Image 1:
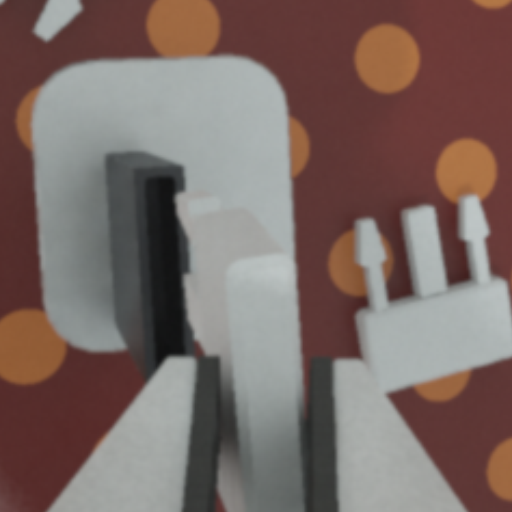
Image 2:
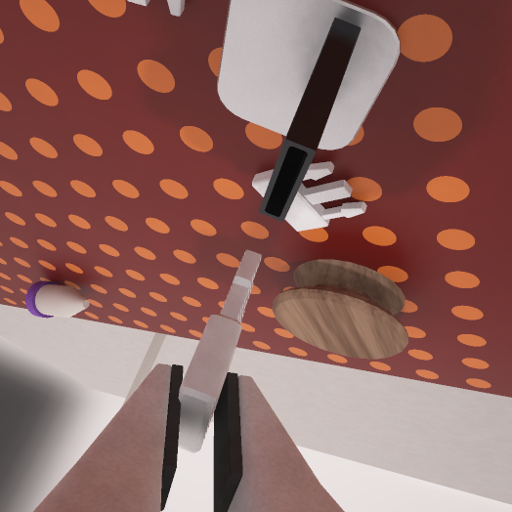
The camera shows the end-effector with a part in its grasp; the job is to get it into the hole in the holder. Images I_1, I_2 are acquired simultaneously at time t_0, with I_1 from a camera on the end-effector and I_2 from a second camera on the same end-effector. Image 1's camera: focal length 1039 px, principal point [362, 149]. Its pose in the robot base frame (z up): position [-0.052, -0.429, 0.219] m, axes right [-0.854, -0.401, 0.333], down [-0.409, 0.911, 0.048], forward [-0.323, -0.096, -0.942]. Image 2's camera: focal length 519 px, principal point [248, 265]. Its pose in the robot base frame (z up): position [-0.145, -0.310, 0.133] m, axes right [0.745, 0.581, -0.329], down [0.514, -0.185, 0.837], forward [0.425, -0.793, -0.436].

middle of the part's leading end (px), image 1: [200, 293]
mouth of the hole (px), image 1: [165, 276]
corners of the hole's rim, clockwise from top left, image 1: [143, 177], [175, 175], [186, 373], [156, 377]
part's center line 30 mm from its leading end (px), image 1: [254, 390]
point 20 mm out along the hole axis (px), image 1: [186, 299]
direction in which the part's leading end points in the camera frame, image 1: [-0.34, -0.22, 0.91]
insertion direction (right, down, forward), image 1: [-0.33, -0.05, 0.94]
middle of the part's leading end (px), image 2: [244, 285]
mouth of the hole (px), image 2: [284, 185]
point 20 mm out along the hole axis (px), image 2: [260, 244]
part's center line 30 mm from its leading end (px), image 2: [203, 391]
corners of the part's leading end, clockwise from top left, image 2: [246, 249], [262, 254], [243, 315], [229, 310]
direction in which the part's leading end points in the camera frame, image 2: [0.30, -0.75, 0.59]
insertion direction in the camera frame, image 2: [0.33, -0.84, 0.44]
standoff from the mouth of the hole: 31.0 mm
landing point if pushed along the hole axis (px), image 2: [281, 190]
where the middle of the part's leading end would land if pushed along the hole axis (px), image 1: [165, 259]
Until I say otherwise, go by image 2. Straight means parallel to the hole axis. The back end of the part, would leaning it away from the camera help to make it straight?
Yes
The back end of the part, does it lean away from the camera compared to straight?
No
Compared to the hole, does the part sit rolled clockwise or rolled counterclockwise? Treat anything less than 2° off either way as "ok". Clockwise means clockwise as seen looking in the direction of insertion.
counterclockwise
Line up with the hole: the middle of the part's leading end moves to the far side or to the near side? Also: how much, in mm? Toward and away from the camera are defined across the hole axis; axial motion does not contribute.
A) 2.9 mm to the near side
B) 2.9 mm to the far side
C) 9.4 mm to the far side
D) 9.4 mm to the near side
A
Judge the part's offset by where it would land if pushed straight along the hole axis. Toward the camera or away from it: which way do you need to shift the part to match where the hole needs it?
Toward
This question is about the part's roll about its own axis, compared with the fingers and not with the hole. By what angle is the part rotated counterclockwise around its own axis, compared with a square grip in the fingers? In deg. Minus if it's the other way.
6
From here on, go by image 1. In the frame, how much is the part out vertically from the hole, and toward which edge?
2.9 mm, toward the top edge
